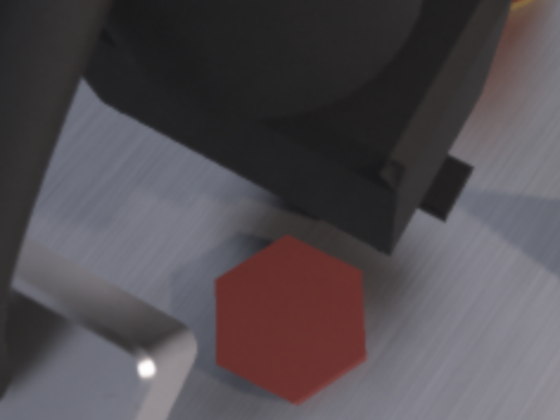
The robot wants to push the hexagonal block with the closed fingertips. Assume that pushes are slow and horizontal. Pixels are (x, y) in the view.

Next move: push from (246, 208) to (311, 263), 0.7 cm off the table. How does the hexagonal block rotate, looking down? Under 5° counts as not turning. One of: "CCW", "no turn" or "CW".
CW
